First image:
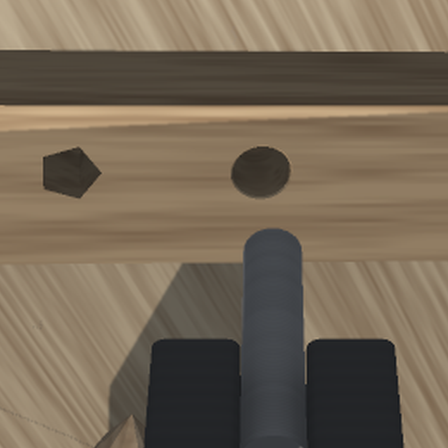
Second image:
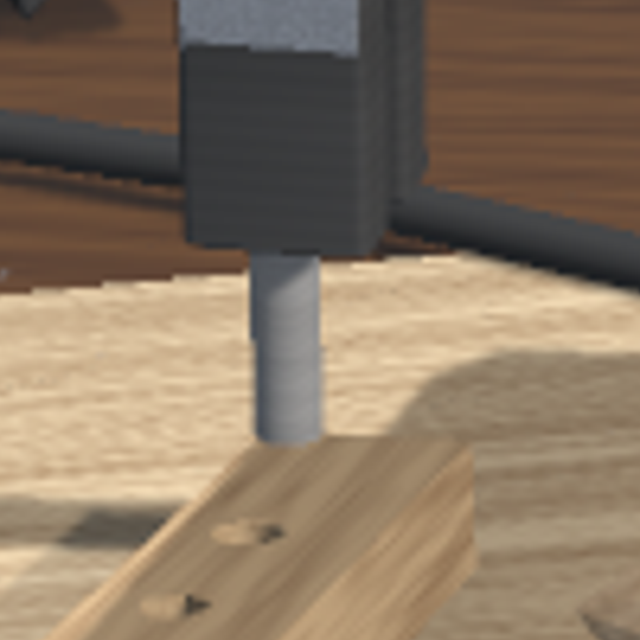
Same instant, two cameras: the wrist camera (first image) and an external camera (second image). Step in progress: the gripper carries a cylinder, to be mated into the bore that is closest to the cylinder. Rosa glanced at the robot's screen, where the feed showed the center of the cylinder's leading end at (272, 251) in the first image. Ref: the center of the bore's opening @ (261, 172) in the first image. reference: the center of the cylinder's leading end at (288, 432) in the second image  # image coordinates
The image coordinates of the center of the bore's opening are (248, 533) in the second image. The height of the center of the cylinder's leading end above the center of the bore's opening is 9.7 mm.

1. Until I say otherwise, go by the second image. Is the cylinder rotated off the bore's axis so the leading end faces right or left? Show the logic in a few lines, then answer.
Leading end at (288, 432)
10 mm back along its center line: (286, 330)
If it were straight, that would be at (282, 326)
The difference has a component of 3.0 px right
At about 11.03 px/mm, that's 3.0 / 11.03 = 0.3 mm
Its rear end leans asin(0.3 / 10) = 2° that way, so its leading end points left
So: left
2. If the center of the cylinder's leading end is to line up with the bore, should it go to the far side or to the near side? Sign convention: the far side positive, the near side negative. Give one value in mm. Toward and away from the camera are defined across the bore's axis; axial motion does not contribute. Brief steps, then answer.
The second image: leading end at (288, 432), bore at (248, 533)
The first image: leading end at (272, 251), bore at (261, 172)
Let g be the gap along the axis, d the offset away from the second image's camera, and s the offset to the right in the second image
s ≈ 4.1 mm
In the second image it looks 9.0 mm out along the axis: 0.95 g + 0.31 d = 9.0
In the first image it looks -0.3 mm across the axis (right is positive): 0.99 d + 0.14 s = -0.3
Solving: g = 9.8 mm, d = -0.9 mm
So: +0.9
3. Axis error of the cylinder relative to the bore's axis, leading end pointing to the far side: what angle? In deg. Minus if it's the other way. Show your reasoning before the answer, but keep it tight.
If it were straight, the cylinder would be seen about 73° from end-on
It's seen about 67° from end-on
Its rear end leans 73 - 67 = 6° to the near side, so its leading end points to the far side
So: +6
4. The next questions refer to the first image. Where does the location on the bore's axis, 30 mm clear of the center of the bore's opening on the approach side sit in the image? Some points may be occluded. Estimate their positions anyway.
(288, 332)
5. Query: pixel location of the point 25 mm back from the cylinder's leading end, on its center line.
(273, 407)
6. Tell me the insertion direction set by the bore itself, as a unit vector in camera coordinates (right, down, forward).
[-0.09, -0.55, 0.83]
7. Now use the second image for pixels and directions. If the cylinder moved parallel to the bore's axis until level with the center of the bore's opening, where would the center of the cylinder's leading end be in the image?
(292, 534)
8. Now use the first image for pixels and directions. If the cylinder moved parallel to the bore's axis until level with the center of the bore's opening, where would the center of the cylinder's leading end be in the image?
(264, 203)
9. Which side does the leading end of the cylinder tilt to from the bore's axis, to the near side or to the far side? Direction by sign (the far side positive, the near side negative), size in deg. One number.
-2
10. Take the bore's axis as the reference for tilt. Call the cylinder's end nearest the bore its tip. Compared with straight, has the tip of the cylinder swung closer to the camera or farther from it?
closer
